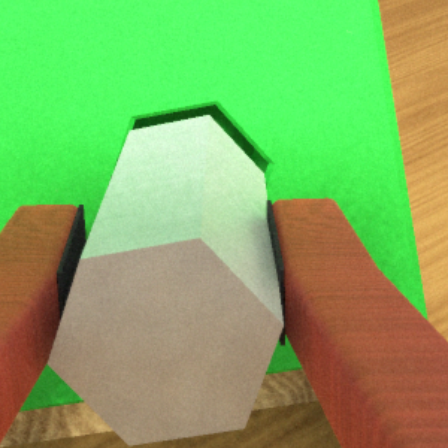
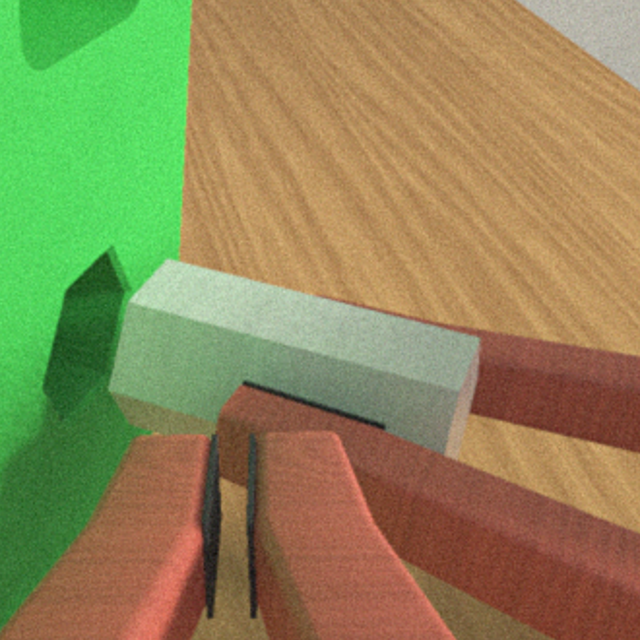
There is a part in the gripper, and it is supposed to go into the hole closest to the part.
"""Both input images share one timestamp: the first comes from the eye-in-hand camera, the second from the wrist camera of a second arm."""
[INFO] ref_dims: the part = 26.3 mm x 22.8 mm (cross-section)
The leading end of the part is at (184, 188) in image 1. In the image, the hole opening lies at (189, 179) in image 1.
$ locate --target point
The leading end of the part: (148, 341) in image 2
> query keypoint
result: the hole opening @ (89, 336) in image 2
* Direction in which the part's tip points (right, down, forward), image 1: [0.09, -0.21, 0.97]
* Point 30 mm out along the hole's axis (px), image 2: (268, 389)
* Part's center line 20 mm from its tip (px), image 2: (270, 376)
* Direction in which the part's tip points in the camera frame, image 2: [-0.91, -0.23, 0.34]
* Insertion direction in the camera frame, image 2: [-0.92, -0.24, 0.31]
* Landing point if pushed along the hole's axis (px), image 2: (89, 324)
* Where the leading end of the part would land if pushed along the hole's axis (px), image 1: (185, 166)
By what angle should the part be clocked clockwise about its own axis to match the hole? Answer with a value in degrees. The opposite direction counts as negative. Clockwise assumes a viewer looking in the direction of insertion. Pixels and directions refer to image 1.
1
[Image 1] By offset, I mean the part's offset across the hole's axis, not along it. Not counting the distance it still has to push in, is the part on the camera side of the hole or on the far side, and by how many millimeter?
On the camera side, 2 mm.
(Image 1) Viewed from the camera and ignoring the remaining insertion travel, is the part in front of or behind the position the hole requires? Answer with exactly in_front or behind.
in_front
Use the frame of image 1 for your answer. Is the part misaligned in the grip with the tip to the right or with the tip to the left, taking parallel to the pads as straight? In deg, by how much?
2 degrees right
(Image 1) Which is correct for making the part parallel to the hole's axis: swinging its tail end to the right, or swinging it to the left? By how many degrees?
2 degrees right
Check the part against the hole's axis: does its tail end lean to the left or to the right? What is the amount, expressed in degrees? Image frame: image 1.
2 degrees left
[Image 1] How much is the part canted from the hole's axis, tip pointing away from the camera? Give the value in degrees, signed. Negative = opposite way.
1
